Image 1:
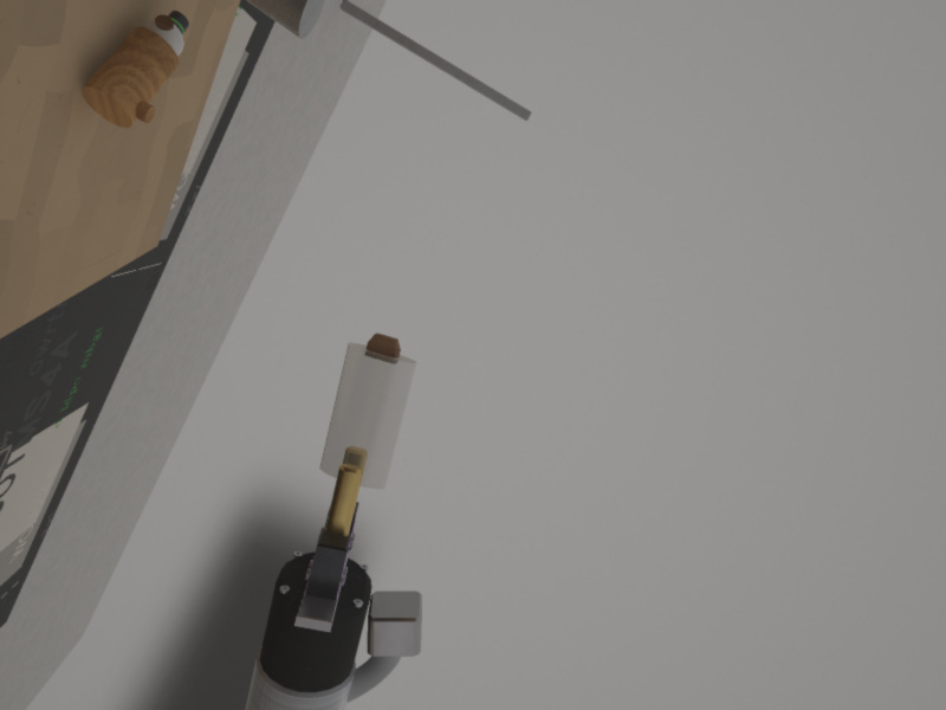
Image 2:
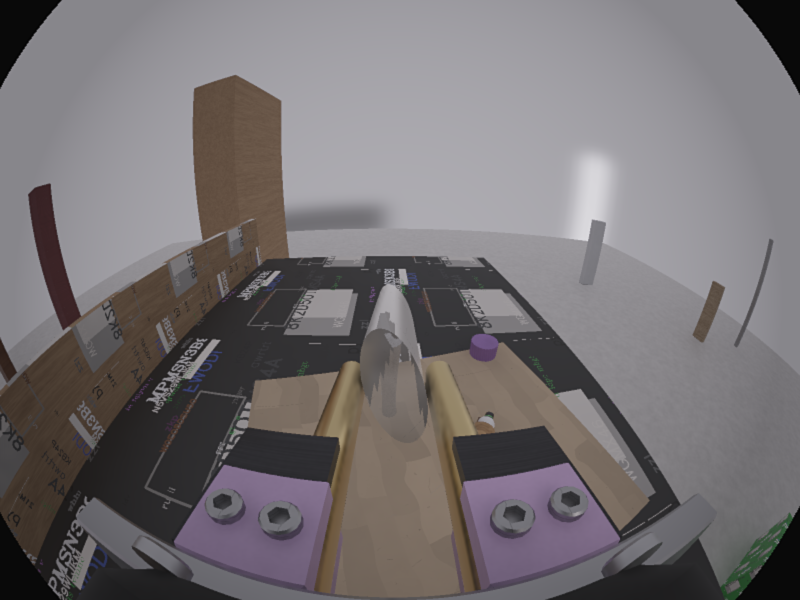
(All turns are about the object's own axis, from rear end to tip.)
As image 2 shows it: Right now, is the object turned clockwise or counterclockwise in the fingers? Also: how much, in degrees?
counterclockwise, 14 deg

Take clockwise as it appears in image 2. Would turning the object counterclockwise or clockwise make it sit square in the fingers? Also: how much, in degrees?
clockwise, 14 deg

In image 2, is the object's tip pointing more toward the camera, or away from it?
away

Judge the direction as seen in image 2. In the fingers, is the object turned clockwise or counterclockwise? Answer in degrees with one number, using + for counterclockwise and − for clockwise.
14
